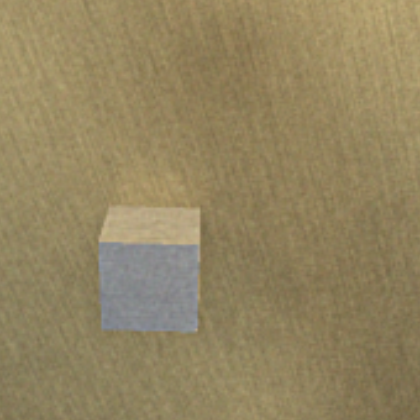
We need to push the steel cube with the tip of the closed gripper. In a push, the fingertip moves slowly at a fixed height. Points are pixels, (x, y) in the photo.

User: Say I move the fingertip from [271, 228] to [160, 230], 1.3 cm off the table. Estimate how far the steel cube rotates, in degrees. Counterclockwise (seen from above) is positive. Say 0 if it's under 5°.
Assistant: 54
